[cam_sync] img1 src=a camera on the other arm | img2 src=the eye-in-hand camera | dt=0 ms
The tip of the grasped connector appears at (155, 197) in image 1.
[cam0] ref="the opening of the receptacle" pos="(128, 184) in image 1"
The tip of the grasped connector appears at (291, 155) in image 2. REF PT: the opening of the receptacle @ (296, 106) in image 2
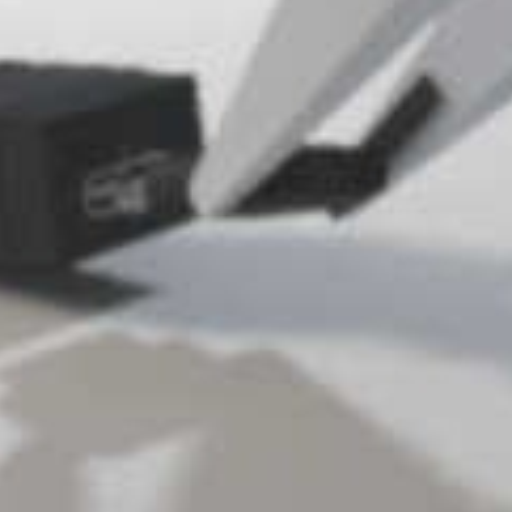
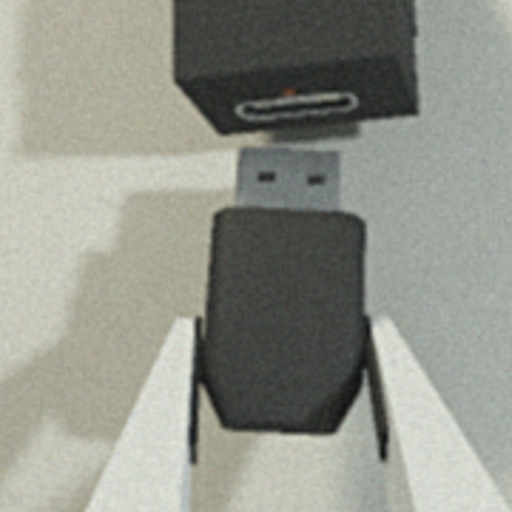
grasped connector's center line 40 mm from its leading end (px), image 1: (347, 170)
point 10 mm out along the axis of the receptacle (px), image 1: (173, 190)
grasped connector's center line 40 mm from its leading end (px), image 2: (279, 427)
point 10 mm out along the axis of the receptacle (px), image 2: (298, 172)
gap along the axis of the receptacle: 7 mm
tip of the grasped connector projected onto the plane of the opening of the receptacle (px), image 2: (290, 109)
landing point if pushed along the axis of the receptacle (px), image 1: (124, 192)

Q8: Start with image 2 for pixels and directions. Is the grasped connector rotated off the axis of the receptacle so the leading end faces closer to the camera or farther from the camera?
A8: farther

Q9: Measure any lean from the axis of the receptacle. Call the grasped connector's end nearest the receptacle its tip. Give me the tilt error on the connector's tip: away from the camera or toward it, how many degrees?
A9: Away from the camera, 10°

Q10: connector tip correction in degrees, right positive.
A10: -3

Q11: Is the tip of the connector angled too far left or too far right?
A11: Too far right

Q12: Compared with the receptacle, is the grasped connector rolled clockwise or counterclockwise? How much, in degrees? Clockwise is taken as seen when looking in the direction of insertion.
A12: clockwise, 15 deg

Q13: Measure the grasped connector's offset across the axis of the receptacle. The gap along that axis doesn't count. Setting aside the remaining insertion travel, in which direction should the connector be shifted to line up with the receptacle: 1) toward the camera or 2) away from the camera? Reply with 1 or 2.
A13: 1

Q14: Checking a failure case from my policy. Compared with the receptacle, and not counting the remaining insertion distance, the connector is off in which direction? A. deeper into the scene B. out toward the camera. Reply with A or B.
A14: A
